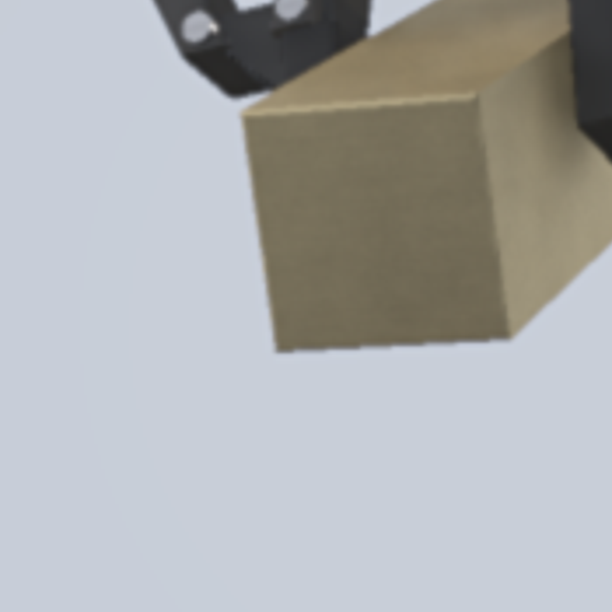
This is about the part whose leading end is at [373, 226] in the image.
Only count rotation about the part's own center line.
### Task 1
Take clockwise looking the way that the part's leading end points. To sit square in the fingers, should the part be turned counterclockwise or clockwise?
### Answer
clockwise

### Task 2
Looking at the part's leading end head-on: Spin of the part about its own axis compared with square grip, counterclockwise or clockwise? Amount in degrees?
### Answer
clockwise, 8°

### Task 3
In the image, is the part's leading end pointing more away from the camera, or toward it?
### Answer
toward
